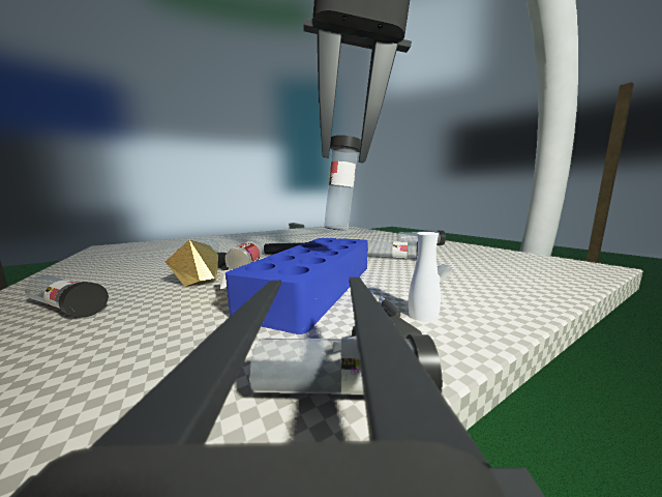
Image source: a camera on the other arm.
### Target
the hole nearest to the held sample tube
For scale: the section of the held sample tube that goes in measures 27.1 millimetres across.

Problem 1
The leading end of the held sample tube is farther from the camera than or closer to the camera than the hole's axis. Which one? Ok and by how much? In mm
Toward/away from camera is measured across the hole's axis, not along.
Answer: Can't tell exactly from this view: somewhere between 19.0 mm closer and 4.0 mm farther. I'd look again from closer, or from another side.
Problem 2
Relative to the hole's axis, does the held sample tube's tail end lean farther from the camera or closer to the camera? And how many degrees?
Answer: 1° farther
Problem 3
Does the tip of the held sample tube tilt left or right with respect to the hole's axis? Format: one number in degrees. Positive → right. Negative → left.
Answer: -8
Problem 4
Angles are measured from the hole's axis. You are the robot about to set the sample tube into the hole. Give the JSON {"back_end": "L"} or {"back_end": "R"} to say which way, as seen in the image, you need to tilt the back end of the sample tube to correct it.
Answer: {"back_end": "L"}
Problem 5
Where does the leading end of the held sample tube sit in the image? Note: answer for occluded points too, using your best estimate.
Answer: [335, 228]
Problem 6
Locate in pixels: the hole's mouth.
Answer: [326, 253]
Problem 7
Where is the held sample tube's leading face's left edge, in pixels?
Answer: [325, 227]
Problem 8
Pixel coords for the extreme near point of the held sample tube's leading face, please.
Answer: [336, 230]
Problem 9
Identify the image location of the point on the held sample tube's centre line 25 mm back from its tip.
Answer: [338, 206]
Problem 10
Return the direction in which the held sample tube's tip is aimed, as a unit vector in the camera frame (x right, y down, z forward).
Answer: [-0.11, 0.98, 0.18]
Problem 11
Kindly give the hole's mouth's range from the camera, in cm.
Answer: 28.8 cm
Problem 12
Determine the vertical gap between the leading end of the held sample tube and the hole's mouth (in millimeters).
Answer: 28.9
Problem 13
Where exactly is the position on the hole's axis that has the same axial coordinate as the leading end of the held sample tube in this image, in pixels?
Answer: [325, 228]
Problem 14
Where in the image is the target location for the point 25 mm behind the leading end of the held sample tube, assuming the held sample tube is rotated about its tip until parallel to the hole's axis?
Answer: [335, 206]
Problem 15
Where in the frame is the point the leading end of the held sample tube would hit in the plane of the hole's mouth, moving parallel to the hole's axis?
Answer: [336, 254]
